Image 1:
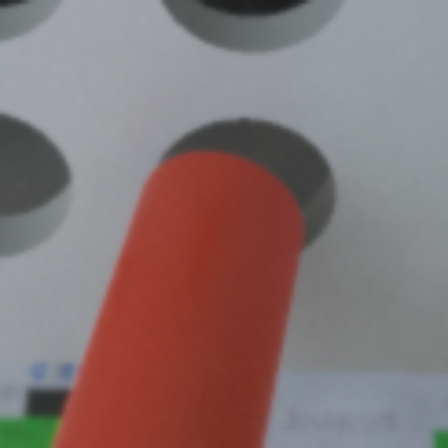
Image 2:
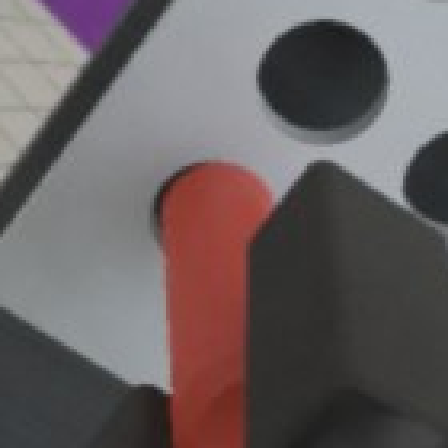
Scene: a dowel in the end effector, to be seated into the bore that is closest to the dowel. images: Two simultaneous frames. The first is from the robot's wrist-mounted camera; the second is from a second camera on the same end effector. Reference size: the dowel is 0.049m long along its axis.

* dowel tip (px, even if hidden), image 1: (224, 205)
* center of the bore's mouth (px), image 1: (243, 194)
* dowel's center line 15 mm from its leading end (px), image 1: (175, 387)
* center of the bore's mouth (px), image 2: (213, 219)
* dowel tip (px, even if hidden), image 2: (219, 213)
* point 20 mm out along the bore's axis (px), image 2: (203, 317)
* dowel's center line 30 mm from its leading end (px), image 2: (241, 324)
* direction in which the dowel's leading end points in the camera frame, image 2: [-0.09, -0.28, 0.95]
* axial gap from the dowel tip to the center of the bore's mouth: 1.0 mm
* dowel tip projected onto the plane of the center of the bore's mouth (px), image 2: (219, 209)
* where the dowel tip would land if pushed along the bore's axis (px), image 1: (224, 195)
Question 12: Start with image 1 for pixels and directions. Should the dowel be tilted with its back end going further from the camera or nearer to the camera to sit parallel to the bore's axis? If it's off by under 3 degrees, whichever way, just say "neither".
neither
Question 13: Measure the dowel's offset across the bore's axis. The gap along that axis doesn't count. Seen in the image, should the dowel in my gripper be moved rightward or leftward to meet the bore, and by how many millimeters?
Rightward, 1.4 mm
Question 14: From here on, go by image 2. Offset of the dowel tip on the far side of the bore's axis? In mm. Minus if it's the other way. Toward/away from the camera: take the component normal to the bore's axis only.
-1.2
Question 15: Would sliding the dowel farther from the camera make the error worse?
No
